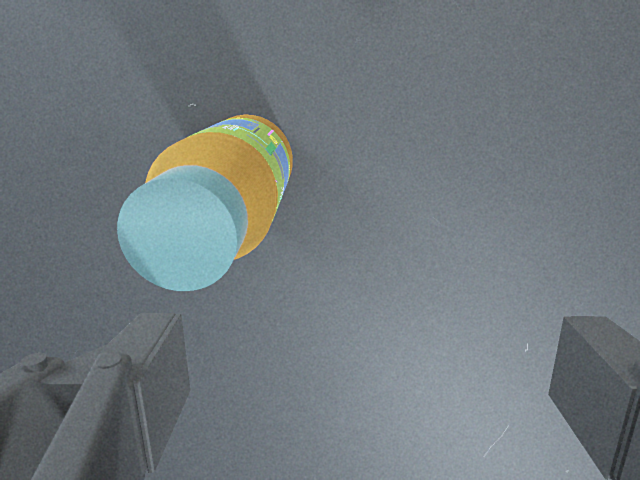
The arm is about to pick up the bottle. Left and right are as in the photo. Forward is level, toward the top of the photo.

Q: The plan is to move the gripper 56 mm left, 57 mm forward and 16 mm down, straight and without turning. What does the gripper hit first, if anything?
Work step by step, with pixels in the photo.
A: Path of the gripper's tip: [369, 354] to [148, 120]
Height above the table: 101 mm to 85 mm
Nothing is in the way.
Answer: Nothing
